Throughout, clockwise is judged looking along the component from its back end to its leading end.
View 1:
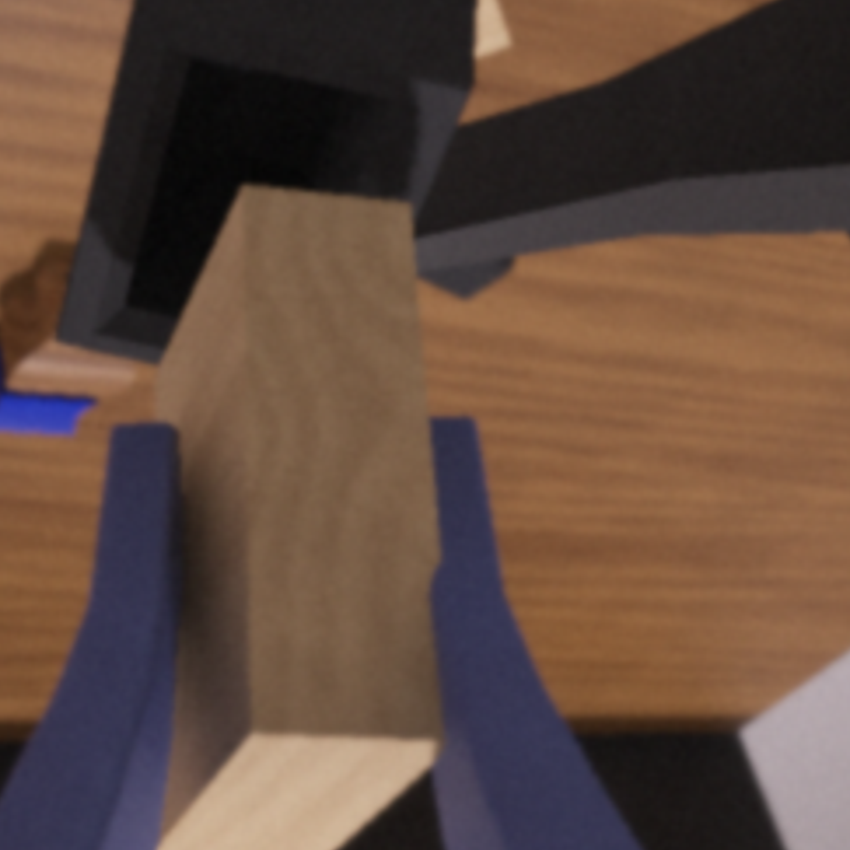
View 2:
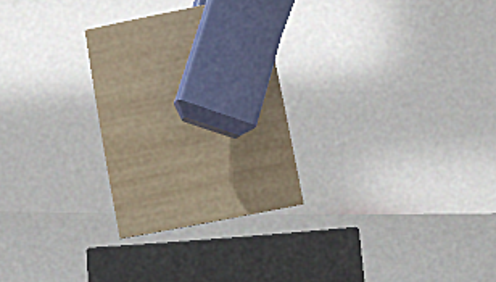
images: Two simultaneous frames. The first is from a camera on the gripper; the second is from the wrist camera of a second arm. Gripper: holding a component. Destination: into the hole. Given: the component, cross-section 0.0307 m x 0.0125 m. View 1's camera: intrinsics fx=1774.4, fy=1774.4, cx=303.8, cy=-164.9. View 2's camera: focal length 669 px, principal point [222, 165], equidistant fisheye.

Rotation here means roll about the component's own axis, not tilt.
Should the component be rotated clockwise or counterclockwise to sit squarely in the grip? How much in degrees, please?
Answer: 15 degrees counterclockwise

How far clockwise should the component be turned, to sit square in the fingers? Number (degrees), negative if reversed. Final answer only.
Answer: -15
